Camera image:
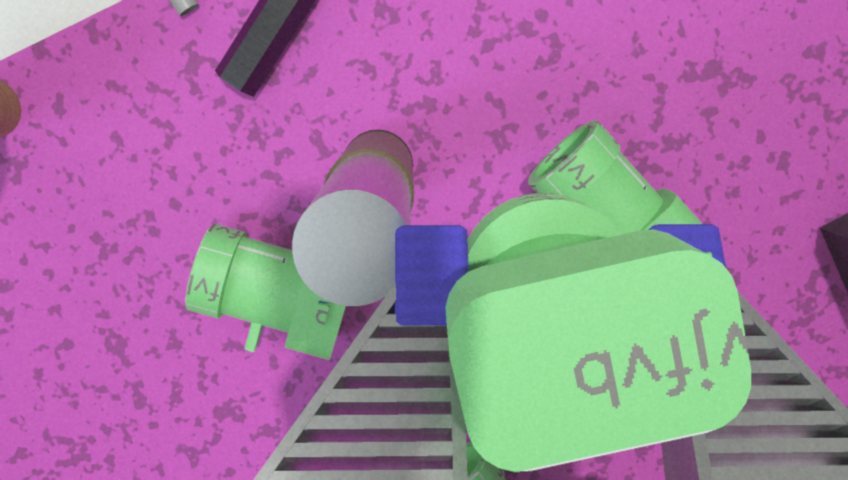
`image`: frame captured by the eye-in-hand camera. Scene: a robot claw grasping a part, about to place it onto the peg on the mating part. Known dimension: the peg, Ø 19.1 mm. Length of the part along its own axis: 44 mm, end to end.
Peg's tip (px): (352, 248)
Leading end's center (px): (541, 274)
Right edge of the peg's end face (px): (411, 248)
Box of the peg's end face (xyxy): [292, 190, 411, 305]
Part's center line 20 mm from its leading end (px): (562, 306)
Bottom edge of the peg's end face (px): (353, 306)
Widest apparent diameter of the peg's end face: 119 px
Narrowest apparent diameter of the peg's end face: 115 px
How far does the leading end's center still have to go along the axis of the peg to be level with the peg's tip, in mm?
Hard to tell when looking along the axis: roughly 0 to 5 mm. A look from the side would settle it.
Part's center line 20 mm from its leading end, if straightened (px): (566, 312)
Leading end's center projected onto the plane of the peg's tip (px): (539, 271)
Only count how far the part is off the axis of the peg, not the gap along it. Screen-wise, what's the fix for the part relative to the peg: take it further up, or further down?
Take it further up on the screen.
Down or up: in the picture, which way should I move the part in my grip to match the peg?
up
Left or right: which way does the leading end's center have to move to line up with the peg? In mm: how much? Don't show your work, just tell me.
30.2 mm left
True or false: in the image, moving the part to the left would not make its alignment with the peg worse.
True
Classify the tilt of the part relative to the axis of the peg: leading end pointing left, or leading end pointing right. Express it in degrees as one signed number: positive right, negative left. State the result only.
2
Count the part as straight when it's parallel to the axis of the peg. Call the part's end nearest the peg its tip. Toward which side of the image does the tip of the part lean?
Right
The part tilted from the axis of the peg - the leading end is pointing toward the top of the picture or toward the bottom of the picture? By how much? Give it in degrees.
2° down
